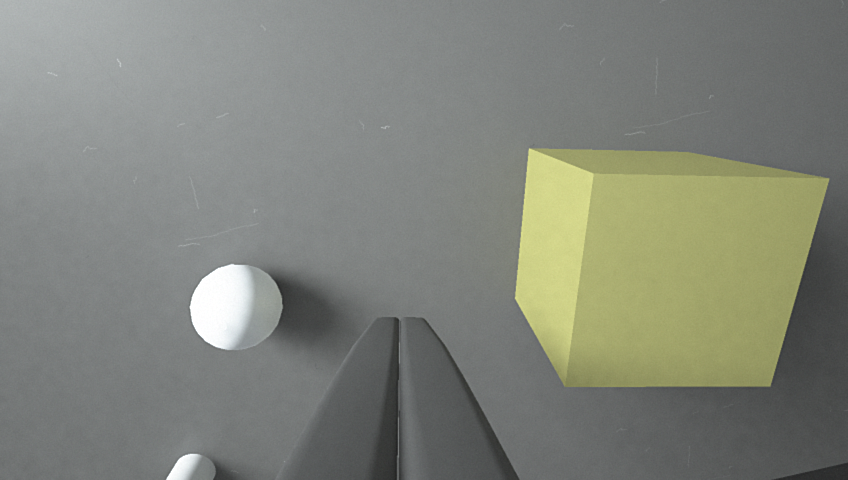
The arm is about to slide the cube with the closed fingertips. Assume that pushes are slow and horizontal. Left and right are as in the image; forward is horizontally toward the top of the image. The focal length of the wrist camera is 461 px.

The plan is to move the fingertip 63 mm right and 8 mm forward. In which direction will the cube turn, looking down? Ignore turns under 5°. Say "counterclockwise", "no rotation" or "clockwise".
no rotation
